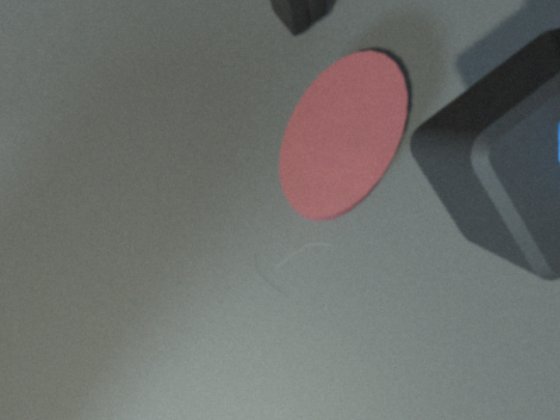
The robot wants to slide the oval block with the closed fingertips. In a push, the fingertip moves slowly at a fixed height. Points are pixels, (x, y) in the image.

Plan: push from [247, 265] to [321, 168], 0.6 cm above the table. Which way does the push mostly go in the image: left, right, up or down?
up

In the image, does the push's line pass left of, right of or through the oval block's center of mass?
Through it

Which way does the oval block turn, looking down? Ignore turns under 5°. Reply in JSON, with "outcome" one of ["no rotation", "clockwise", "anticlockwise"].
{"outcome": "no rotation"}
